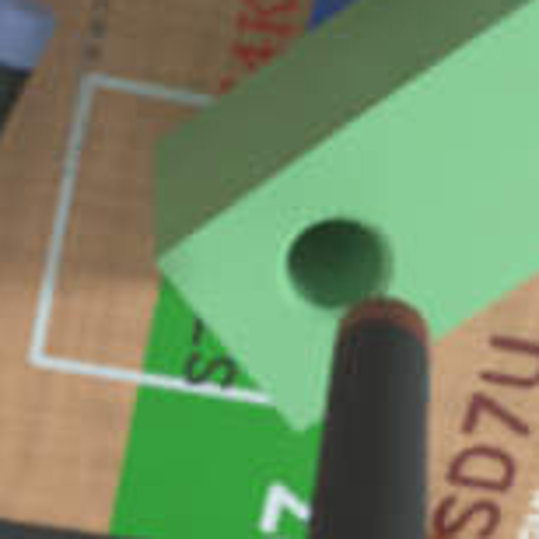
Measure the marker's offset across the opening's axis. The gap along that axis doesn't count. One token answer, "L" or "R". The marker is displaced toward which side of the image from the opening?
R

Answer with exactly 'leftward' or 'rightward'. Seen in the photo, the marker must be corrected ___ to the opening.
leftward

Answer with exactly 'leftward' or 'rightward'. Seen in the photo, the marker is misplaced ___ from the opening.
rightward

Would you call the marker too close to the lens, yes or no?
No

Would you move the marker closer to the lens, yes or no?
Yes

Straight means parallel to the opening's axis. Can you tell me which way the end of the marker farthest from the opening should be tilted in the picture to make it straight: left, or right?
Right
